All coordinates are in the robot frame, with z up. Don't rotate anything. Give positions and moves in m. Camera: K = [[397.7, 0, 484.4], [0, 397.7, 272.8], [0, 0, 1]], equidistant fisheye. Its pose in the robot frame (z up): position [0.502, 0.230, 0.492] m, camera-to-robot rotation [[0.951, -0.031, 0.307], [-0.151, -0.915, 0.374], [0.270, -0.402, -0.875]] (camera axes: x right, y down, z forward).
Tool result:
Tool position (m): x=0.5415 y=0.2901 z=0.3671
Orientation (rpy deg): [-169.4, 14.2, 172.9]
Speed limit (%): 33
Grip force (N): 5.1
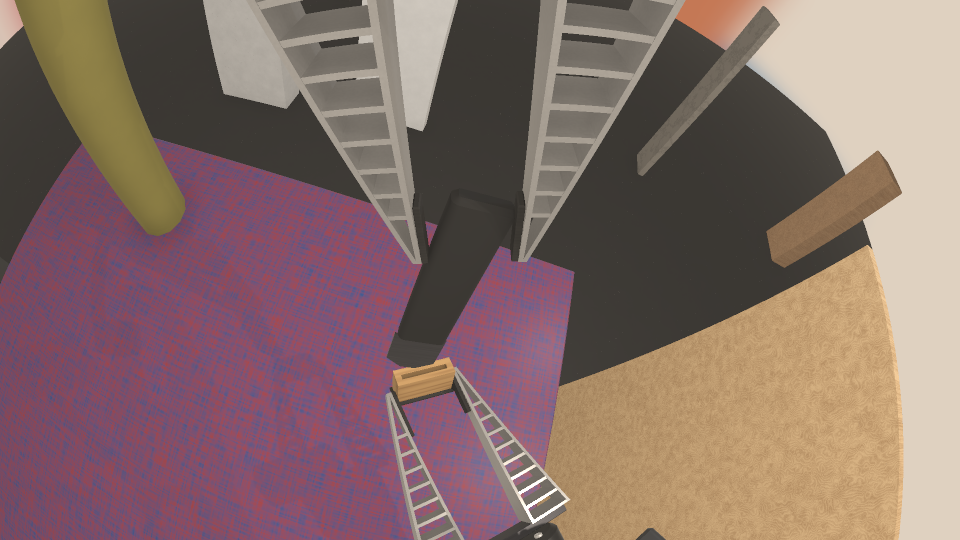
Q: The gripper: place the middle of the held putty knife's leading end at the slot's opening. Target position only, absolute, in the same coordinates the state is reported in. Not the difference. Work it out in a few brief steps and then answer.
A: Now at x=0.5415 y=0.2901 z=0.3671
Move by x=0.0107 y=-0.0014 z=-0.0110
x: 0.5415 + 0.0107 = 0.5522
y: 0.2901 - 0.0014 = 0.2887
z: 0.3671 - 0.0110 = 0.3561
=> x=0.5522 y=0.2887 z=0.3561
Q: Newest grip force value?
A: 5.1 N
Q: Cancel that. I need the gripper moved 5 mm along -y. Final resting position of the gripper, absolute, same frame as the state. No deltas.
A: x=0.5415 y=0.2851 z=0.3671
